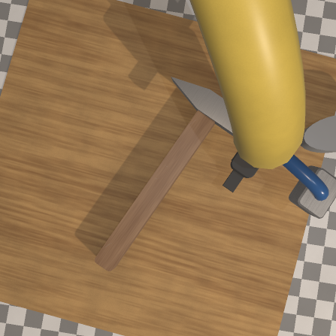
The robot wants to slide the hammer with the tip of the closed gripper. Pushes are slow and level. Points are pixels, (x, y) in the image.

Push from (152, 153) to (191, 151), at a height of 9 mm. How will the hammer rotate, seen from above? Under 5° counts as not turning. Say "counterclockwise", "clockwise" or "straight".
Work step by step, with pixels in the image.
In the image, it goes mostly right.
The center of mass is at (208, 118).
The push's line passes below the center of mass.
Pushing right, below the center of mass, turns it counterclockwise.
Answer: counterclockwise
